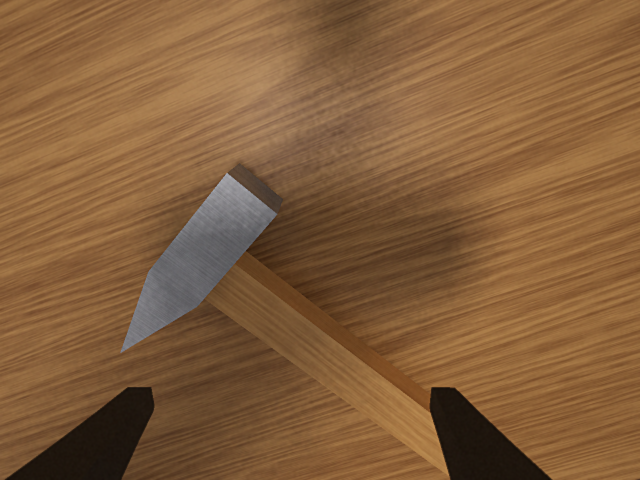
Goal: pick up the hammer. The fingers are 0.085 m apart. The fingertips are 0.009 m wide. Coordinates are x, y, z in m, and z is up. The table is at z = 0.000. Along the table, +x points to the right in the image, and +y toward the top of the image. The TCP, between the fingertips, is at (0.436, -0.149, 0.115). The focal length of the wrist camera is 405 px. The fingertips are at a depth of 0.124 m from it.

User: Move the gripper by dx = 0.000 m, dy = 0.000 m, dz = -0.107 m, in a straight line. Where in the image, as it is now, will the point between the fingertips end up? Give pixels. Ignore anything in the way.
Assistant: (305, 262)

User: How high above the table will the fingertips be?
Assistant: 0.008 m

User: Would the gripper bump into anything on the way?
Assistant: Yes.
